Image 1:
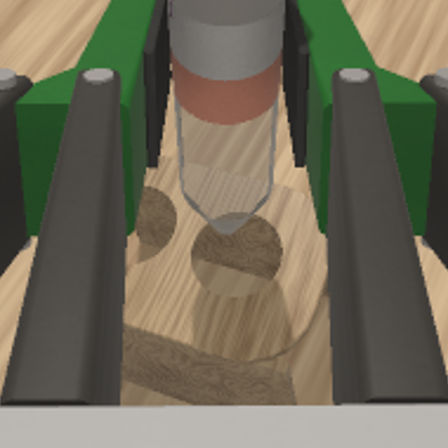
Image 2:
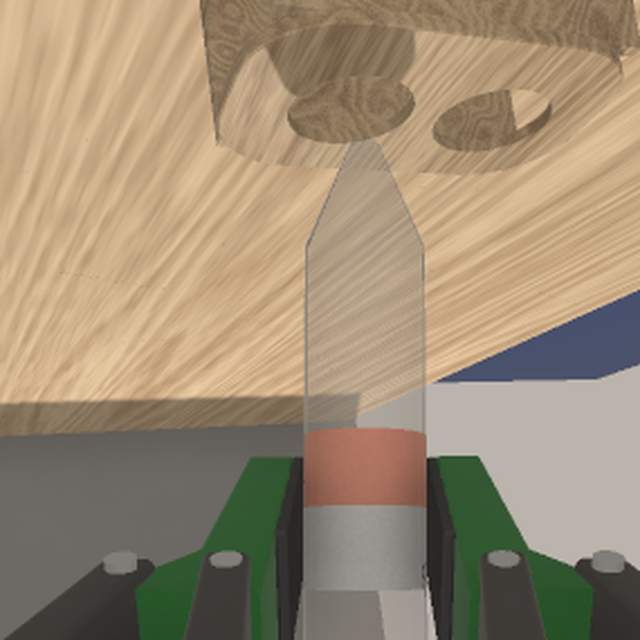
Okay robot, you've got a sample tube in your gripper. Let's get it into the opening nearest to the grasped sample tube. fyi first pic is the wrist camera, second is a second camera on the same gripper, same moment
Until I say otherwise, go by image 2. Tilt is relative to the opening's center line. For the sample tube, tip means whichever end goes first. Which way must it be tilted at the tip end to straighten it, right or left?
left
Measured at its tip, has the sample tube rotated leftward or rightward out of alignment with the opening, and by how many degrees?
Rightward, 7.5°
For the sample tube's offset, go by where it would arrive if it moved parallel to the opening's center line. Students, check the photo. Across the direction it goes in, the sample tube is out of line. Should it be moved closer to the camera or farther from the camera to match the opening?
Closer
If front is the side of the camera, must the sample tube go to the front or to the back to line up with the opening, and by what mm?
To the front, 6.6 mm.
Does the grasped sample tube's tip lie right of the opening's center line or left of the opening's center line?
right
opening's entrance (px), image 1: [236, 252]
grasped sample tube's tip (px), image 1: [226, 225]
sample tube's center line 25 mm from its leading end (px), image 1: [226, 175]
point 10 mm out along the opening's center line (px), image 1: [232, 235]
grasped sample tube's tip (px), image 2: [364, 146]
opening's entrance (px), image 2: [351, 111]
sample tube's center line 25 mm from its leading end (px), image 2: [364, 258]
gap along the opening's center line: 4.6 mm
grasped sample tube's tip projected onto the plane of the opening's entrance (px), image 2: [362, 126]
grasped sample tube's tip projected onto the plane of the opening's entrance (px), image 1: [228, 233]
